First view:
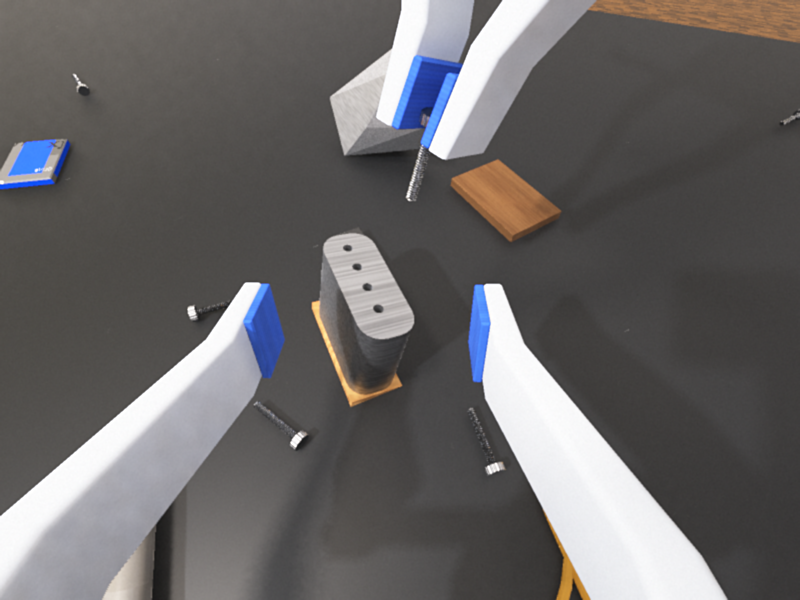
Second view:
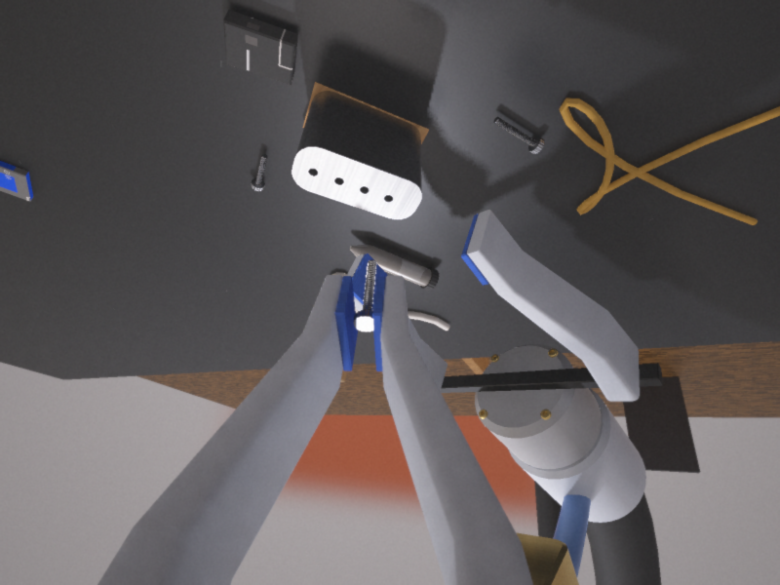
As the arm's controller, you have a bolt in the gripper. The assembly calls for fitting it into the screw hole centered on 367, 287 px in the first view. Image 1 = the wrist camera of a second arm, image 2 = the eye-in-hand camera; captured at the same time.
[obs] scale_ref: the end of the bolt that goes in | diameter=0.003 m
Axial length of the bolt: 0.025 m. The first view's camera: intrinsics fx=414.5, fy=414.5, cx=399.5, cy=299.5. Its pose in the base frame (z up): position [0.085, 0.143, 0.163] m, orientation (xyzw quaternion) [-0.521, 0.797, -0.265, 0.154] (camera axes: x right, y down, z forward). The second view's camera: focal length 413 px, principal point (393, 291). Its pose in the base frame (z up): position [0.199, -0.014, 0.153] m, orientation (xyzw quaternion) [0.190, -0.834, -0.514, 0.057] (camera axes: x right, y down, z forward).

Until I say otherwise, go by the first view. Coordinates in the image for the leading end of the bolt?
(411, 198)
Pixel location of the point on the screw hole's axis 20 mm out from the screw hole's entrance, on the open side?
(375, 247)
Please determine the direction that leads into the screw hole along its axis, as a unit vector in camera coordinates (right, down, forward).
[-0.19, 0.63, 0.75]
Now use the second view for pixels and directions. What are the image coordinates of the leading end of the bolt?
(372, 262)
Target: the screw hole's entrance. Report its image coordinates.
(364, 190)
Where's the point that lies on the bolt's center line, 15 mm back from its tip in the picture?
(368, 297)
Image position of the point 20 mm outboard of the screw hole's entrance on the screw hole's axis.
(360, 225)
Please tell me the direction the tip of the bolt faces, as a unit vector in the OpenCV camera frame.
[0.04, -0.76, 0.65]
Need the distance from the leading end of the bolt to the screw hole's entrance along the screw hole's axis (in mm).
41.9
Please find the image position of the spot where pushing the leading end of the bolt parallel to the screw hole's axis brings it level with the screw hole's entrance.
(379, 181)
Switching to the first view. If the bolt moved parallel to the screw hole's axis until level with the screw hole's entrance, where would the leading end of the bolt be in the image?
(387, 291)
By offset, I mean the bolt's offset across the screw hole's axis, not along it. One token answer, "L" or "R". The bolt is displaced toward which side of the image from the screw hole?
R
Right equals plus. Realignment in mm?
-7.3 mm
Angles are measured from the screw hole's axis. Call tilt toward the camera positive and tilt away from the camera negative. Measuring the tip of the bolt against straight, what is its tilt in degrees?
+3°
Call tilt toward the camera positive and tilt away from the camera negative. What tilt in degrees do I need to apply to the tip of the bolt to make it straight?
-3°
